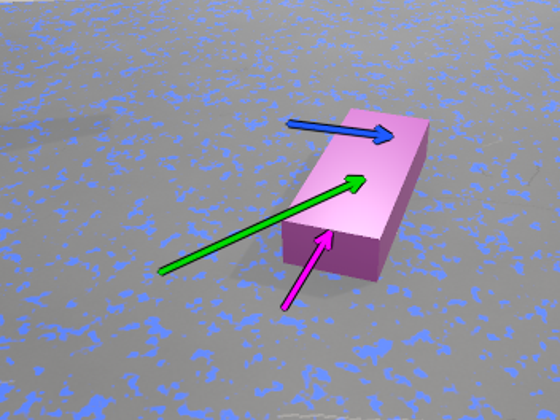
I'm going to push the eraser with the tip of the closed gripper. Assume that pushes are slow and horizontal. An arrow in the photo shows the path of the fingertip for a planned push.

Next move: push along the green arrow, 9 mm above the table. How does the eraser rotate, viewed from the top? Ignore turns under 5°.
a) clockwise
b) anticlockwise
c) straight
b
